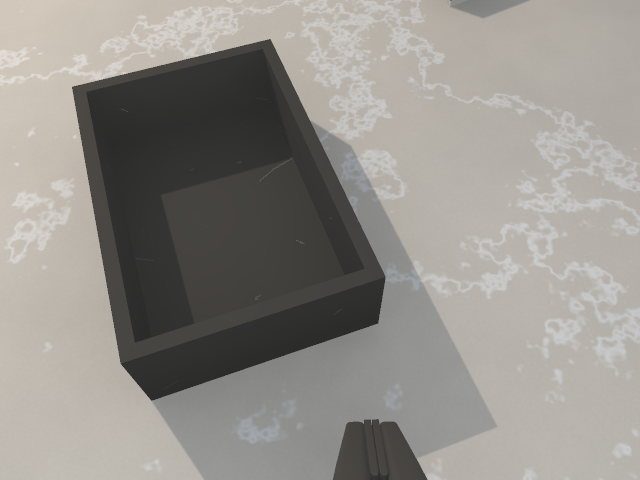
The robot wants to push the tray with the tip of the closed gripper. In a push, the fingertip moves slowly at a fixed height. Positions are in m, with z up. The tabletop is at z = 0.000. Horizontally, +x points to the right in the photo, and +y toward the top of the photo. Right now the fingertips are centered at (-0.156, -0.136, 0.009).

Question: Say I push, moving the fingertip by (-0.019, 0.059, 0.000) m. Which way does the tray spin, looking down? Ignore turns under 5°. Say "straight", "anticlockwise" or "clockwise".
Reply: anticlockwise

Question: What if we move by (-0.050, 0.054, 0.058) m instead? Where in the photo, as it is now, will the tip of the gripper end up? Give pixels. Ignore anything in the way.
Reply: (136, 117)

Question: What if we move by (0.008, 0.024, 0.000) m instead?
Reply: (398, 355)
